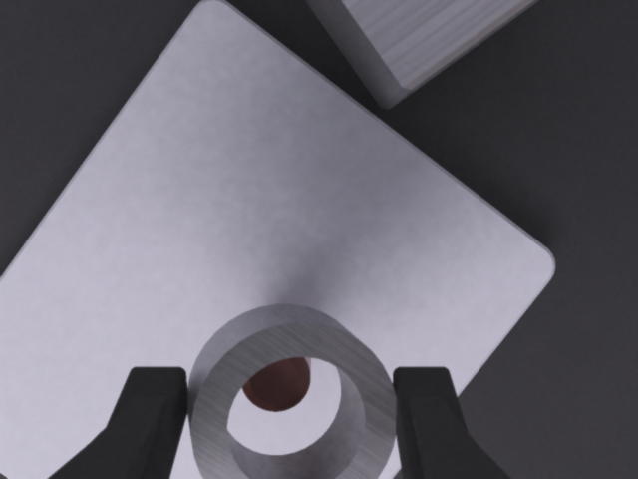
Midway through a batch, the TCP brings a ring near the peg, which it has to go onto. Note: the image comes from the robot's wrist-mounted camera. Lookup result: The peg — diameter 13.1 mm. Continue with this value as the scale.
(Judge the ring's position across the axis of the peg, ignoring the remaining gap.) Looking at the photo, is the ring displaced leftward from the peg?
No

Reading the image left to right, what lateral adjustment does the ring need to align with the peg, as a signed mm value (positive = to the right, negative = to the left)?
-1.5 mm

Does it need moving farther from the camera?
No.

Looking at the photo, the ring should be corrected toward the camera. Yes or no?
Yes

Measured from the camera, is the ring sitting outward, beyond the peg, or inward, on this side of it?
Outward

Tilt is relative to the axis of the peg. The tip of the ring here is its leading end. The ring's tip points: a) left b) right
a
